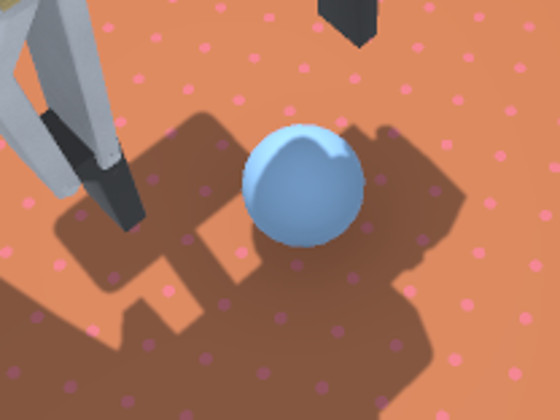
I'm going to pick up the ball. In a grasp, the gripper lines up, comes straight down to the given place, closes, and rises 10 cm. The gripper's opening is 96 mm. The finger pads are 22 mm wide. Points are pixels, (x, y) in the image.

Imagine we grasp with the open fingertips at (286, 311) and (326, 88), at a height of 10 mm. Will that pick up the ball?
Yes
